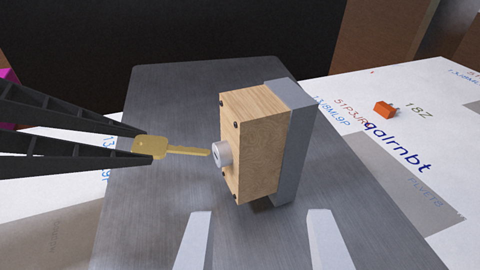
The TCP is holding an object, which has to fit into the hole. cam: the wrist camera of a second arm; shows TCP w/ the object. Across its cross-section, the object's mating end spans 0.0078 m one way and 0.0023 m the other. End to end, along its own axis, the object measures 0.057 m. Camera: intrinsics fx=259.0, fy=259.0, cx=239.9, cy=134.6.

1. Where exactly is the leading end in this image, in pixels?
(210, 152)
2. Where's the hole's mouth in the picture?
(215, 155)
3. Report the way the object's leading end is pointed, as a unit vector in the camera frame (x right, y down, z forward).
[0.97, 0.11, 0.22]
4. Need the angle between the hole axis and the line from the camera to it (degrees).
78
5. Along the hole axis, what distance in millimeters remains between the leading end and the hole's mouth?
2.5 mm
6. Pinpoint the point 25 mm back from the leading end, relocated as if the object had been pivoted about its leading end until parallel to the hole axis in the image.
(178, 160)
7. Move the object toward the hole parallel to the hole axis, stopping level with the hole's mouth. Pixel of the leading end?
(213, 151)
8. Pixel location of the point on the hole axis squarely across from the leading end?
(212, 156)
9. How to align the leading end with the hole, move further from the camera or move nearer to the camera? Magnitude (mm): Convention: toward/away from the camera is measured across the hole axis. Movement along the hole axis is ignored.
Hard to tell from this view: probably between 12.0 mm nearer and 3.0 mm further. A closer look or another angle would help.
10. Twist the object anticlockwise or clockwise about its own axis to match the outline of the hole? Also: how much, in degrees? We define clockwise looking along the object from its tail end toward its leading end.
Hard to tell from this view: probably between 20° clockwise and 27° anticlockwise. I'd look again from closer, or from another side.
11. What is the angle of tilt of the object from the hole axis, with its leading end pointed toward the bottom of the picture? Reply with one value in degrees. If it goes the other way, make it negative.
20
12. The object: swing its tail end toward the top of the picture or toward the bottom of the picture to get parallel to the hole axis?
Down
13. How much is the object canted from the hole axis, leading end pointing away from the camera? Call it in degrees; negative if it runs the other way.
-4
